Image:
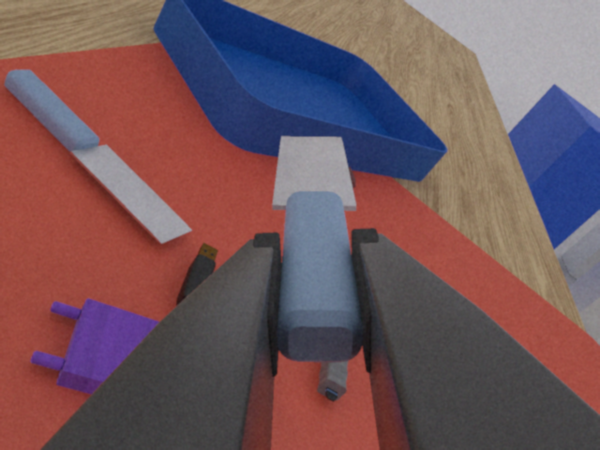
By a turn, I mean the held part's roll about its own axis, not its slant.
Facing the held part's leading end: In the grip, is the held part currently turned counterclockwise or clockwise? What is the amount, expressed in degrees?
Counterclockwise, 3.4°
